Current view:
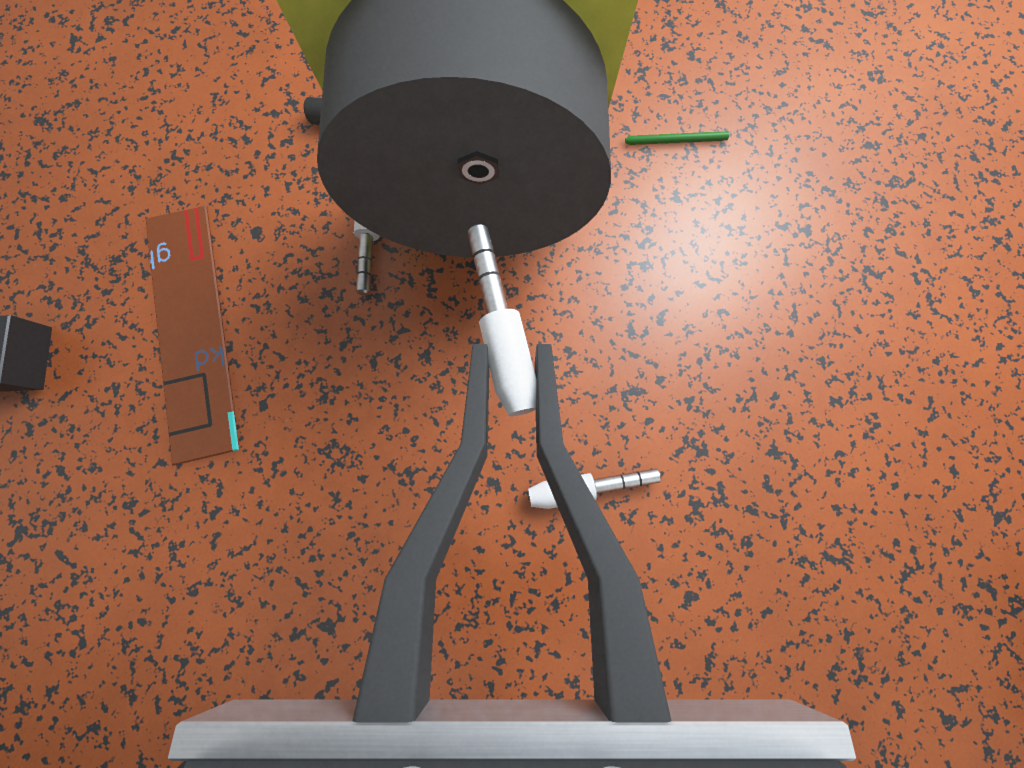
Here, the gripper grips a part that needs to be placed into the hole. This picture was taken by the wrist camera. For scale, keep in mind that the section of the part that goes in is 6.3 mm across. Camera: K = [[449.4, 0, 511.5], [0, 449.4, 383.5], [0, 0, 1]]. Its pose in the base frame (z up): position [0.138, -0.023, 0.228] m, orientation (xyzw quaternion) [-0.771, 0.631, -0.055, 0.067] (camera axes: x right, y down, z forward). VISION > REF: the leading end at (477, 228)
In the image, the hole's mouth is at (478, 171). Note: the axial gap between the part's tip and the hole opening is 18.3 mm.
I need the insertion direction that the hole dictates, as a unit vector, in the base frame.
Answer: [0.98, 0.20, 0.00]
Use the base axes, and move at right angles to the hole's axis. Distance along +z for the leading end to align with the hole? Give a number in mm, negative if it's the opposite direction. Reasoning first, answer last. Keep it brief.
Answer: Move right ≈ 0.1 mm, along [0.20, -0.98, -0.08]
Move farther from the camera ≈ -1.4 mm, along [-0.02, 0.08, -1.00]
z: 0.1 × -0.08 + -1.4 × -1.0 = 1.4 mm
Answer: 1.4
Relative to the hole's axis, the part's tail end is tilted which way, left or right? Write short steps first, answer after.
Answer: Leading end at (477, 228)
50 mm back along its center line: (515, 384)
If it were straight, that would be at (474, 391)
The difference has a component of 39.9 px right
At about 3.57 px/mm, that's 39.9 / 3.57 = 11.2 mm
Its tail end leans asin(11.2 / 50) = 13° that way, so its leading end points left
Answer: right
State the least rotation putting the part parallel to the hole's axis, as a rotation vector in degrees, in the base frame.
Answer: [1, -4, -13]
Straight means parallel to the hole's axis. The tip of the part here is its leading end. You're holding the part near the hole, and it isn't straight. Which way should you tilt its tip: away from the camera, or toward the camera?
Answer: toward
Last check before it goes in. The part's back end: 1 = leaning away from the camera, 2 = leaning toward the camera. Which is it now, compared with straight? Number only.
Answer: 2
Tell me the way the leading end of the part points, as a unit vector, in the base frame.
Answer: [0.91, 0.42, -0.07]
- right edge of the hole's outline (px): (489, 171)
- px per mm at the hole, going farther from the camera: 2.1
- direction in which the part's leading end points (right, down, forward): [-0.23, -0.94, 0.24]
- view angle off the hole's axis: 55 degrees
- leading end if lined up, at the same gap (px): (477, 226)
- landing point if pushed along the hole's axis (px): (477, 174)
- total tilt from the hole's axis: 14 degrees
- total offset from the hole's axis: 1.4 mm
